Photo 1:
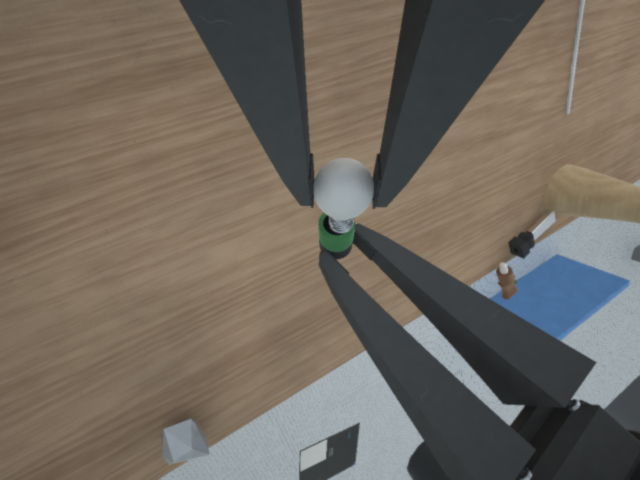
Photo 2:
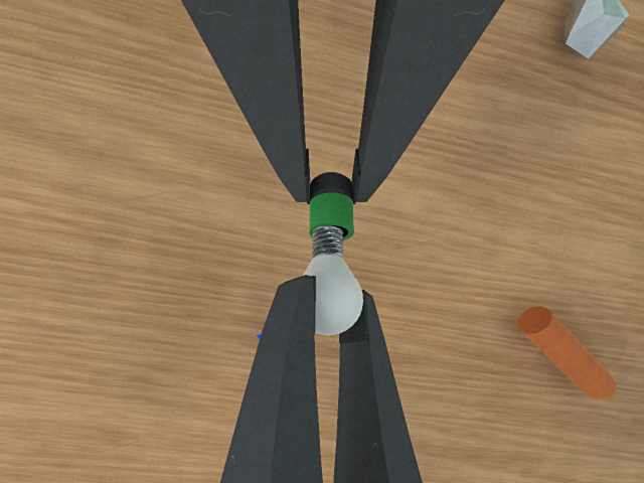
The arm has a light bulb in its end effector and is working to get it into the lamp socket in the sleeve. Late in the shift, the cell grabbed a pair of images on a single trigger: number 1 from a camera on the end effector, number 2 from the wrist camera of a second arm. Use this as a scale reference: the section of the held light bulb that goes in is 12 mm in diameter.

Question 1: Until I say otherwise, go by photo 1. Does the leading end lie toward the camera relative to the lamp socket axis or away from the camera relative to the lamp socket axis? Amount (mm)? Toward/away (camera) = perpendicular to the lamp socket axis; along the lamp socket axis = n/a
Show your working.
Photo 1: leading end at (341, 223), lamp socket at (336, 223)
Photo 2: leading end at (327, 231), lamp socket at (331, 232)
Let g be the gap along the axis, d the offset away from photo 1's camera, and s the offset to the right in photo 1
s ≈ 2.2 mm
In photo 1 it looks 0.2 mm out along the axis: 0.52 g + 0.86 d - 0.01 s = 0.2
In photo 2 it looks -0.5 mm out along the axis: 0.9 g + 0.29 d - 0.32 s = -0.5
Solving: g = 0.2 mm, d = 0.2 mm
Answer: 0.2 mm away

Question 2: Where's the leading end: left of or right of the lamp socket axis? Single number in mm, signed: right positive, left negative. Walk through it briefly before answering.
Leading end at (341, 223), lamp socket at (336, 223)
Gap along the axis ≈ 0.2 mm
Pushed straight in, it lands at (341, 223)
Its miss has a component of 4.6 px right
Scale that way ≈ 2.09 px/mm
Offset = 4.6 / 2.09 = 2.2 mm
Answer: 2.2

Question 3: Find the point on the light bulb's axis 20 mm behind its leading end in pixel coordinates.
(342, 198)

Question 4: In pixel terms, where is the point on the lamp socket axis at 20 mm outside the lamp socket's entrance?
(337, 199)

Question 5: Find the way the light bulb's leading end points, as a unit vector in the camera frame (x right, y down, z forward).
[0.03, 0.47, 0.88]

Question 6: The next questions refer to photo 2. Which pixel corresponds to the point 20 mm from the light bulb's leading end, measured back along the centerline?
(328, 281)

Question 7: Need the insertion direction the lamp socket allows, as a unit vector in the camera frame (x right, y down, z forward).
[0.00, -0.91, 0.41]

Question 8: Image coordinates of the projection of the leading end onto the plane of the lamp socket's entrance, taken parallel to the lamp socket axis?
(327, 231)

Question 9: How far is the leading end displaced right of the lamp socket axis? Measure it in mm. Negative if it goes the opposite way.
-1.6

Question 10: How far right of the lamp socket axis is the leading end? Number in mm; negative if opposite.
-1.6
